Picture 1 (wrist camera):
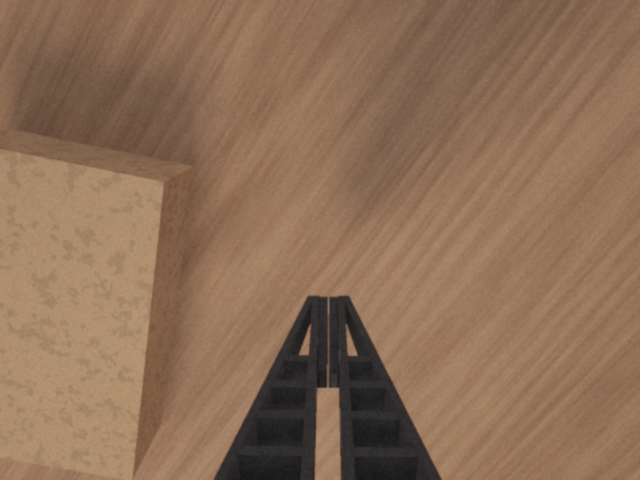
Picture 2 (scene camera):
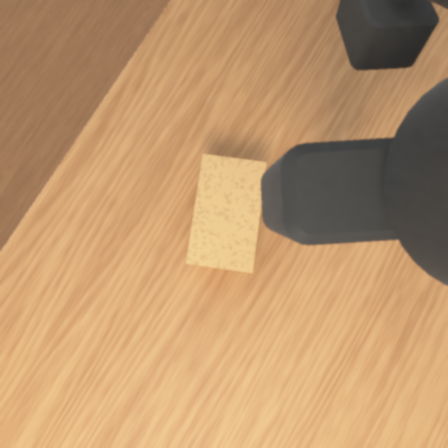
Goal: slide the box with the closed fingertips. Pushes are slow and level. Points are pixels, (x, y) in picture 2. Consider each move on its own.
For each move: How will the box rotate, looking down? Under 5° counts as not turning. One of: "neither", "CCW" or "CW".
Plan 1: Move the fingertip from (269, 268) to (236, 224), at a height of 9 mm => CW
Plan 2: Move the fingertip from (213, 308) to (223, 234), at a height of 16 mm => neither
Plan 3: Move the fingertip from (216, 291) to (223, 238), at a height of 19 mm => neither
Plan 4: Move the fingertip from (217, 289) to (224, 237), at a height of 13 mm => neither
